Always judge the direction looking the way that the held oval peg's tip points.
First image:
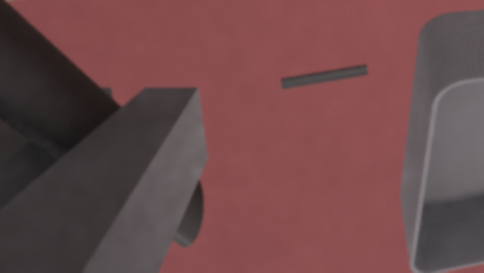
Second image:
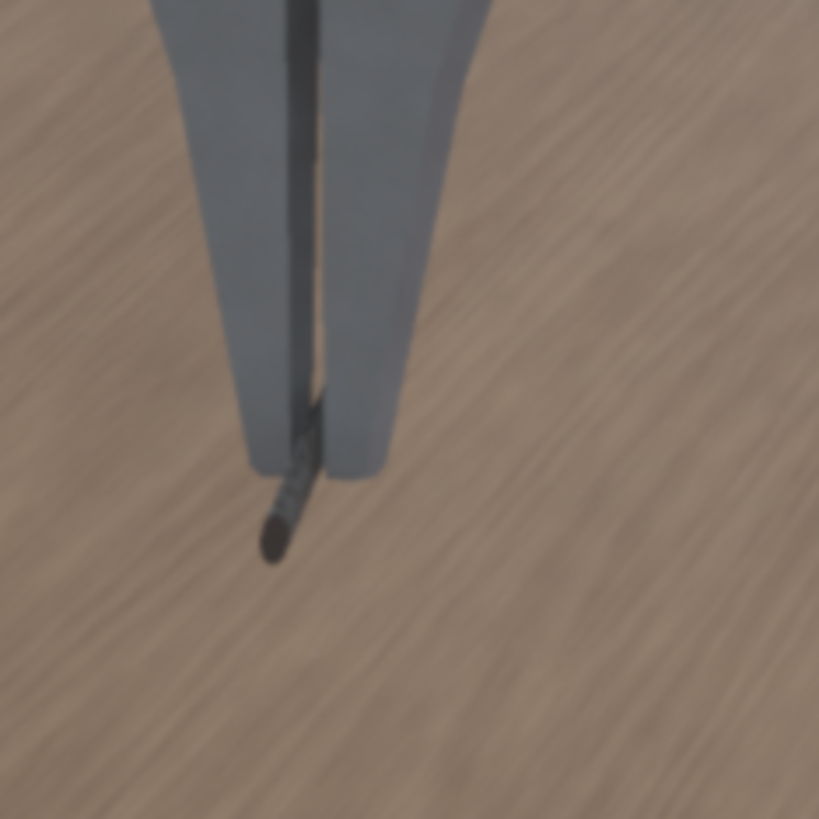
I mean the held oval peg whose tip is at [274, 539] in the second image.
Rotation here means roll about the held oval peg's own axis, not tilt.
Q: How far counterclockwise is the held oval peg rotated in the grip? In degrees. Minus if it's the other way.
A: 18.3
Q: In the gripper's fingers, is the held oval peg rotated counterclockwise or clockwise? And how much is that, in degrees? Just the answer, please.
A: counterclockwise, 18.3 degrees
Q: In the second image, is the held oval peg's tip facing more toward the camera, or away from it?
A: toward
